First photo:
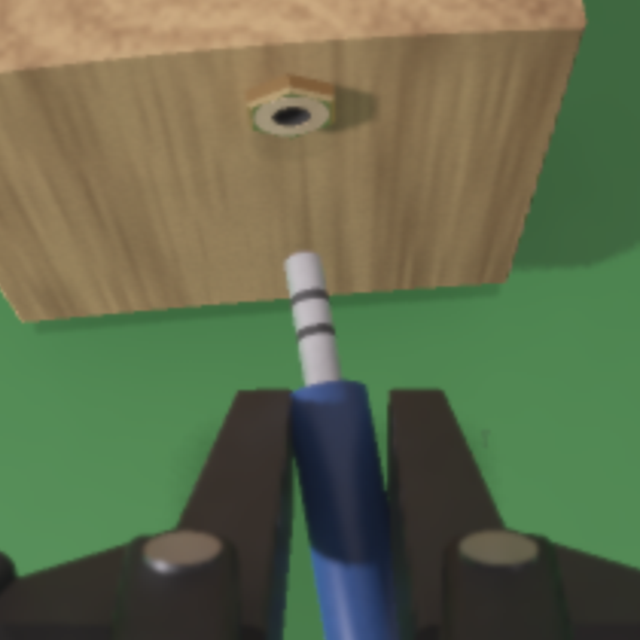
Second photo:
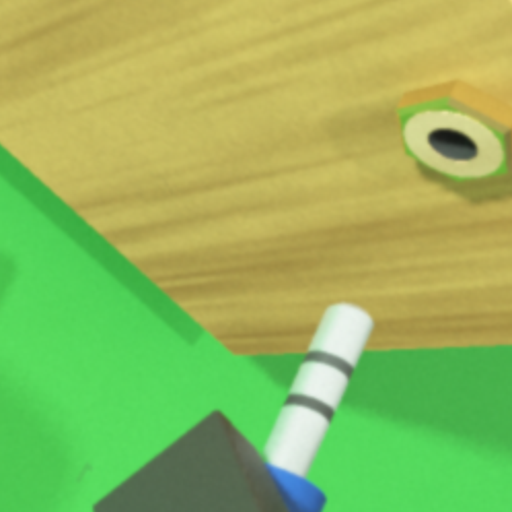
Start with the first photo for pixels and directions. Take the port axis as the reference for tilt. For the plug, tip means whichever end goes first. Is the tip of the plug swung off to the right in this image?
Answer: No.
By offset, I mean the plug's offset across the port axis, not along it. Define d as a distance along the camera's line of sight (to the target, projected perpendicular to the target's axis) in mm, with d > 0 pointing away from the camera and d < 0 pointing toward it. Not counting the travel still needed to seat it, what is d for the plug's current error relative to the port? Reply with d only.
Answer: 0.8
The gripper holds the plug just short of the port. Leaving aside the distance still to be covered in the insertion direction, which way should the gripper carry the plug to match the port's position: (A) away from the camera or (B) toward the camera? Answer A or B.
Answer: B
